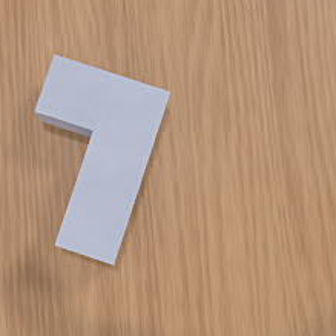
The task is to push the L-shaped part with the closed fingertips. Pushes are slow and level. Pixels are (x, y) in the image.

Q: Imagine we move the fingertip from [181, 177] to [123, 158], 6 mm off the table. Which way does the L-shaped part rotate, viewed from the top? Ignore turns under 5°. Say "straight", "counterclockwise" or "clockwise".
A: straight
